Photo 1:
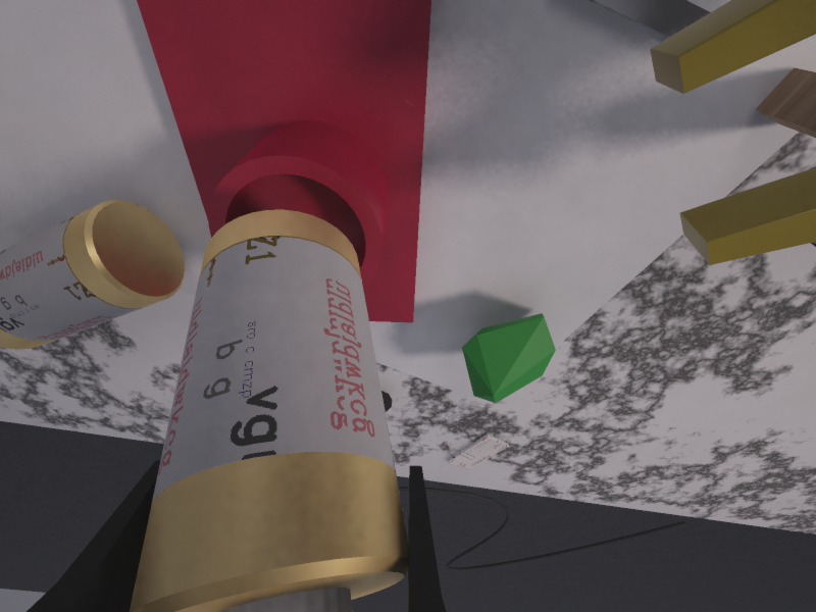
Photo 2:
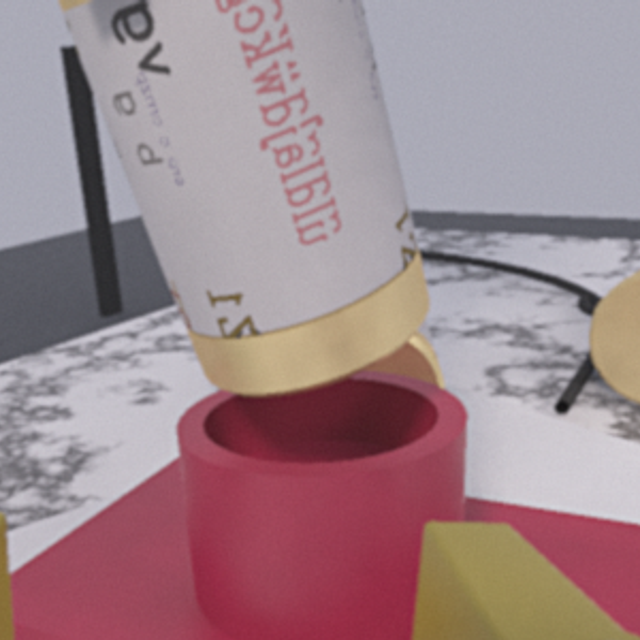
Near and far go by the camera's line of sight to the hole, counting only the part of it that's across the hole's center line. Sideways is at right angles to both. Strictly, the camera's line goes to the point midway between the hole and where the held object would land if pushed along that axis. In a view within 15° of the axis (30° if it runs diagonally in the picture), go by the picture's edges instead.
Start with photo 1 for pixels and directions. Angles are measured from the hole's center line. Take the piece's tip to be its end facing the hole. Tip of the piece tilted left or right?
Left
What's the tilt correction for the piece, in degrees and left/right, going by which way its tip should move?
15° right
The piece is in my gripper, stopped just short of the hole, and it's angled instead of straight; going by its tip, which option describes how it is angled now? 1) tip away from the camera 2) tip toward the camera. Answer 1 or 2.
2
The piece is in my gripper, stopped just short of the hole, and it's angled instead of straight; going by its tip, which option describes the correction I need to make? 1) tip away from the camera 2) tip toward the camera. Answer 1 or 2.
1
